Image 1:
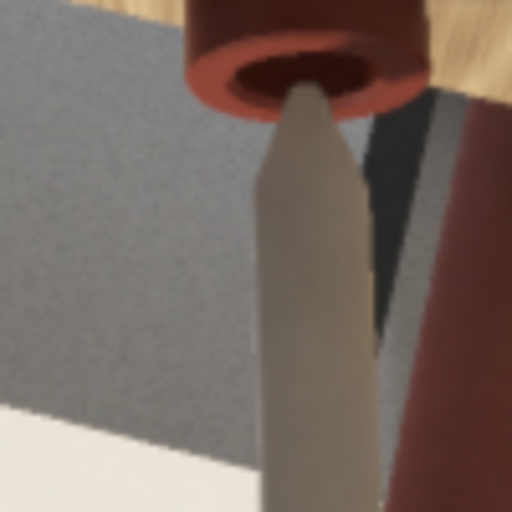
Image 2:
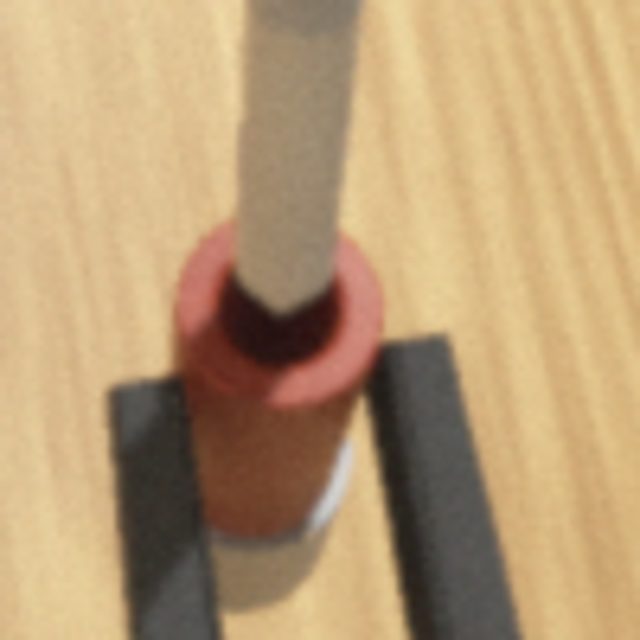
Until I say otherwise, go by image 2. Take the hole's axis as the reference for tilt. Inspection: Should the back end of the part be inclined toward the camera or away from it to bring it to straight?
The back end should be inclined 7.5° toward the camera.
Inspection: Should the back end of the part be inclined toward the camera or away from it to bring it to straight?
The back end should be inclined 7.5° toward the camera.
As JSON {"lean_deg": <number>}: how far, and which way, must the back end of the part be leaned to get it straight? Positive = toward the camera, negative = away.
{"lean_deg": 7.5}
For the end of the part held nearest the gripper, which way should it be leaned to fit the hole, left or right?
right
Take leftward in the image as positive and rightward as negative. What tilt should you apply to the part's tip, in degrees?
3.6°
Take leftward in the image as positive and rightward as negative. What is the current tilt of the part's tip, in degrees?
-3.6°
